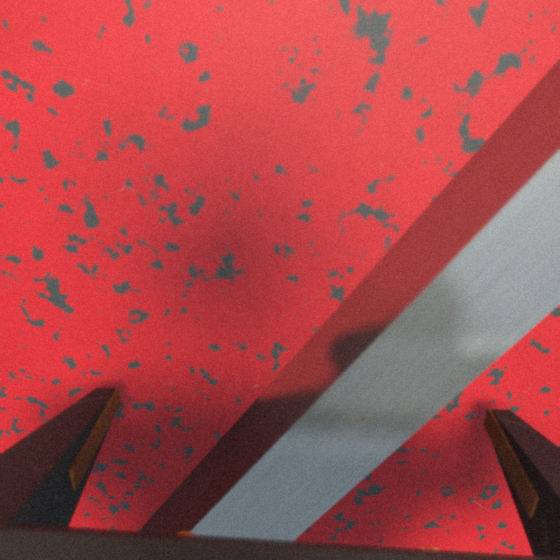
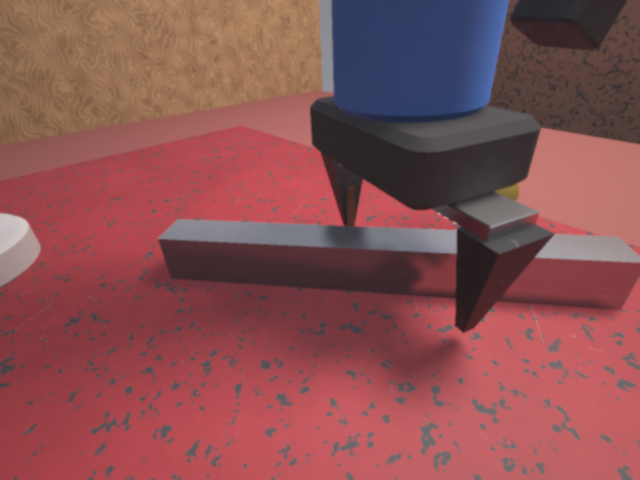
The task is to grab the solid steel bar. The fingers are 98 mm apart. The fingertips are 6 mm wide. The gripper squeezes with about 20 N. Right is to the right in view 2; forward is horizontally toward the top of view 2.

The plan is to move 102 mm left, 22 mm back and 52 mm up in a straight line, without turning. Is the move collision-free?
Yes.
